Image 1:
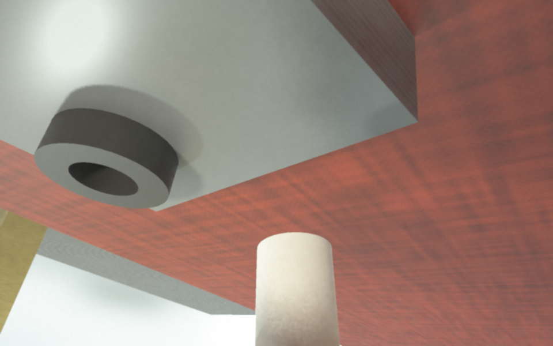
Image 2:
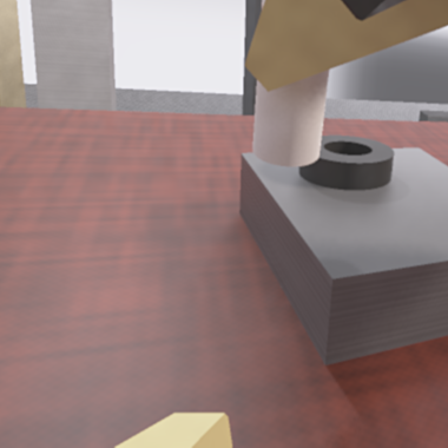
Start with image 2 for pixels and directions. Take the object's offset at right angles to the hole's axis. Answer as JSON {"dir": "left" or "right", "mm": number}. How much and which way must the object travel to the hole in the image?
{"dir": "right", "mm": 16}
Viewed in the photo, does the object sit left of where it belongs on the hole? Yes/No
Yes
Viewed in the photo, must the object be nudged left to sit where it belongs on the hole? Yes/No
No
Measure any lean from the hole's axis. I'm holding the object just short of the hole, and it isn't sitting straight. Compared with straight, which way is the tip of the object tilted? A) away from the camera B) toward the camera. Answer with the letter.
A
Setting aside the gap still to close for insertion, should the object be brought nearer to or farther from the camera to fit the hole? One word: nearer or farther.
farther
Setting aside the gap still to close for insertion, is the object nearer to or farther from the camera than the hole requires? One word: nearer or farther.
nearer
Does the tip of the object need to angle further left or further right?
Further right
